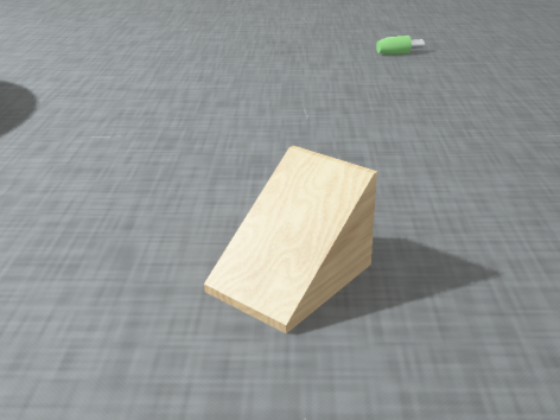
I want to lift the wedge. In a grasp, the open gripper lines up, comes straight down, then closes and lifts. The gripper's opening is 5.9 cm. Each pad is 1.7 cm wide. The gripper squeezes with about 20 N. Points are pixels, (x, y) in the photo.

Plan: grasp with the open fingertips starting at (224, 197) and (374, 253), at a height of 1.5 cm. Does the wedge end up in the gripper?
Yes
